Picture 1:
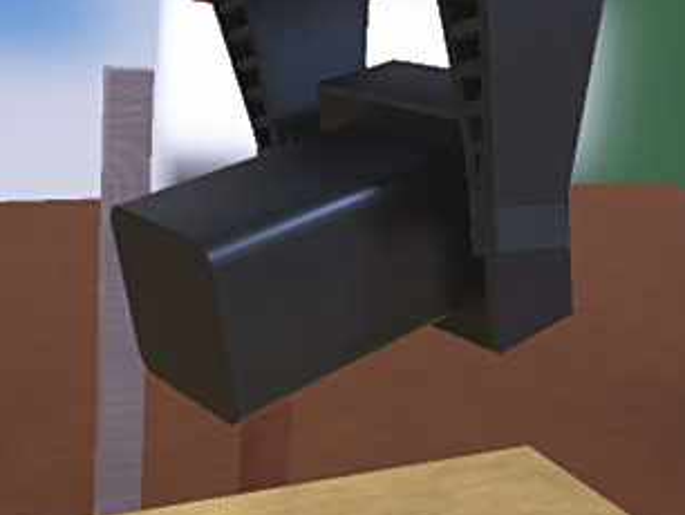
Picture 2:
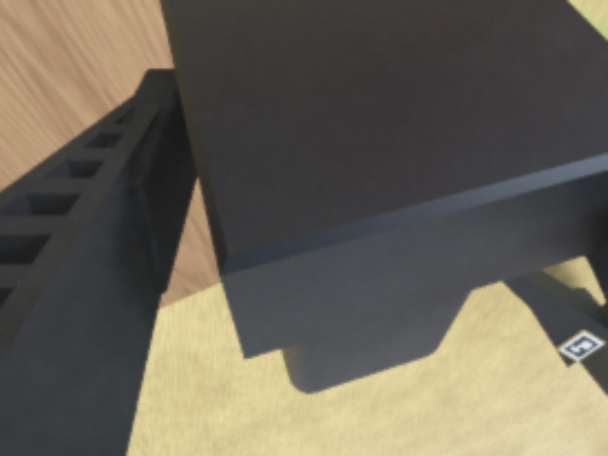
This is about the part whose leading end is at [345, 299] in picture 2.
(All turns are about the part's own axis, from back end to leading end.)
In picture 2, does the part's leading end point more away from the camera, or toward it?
away
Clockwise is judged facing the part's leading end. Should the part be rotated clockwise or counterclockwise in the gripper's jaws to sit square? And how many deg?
17° counterclockwise
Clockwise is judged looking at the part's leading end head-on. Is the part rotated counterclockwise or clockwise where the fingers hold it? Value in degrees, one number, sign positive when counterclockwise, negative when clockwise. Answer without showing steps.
-17
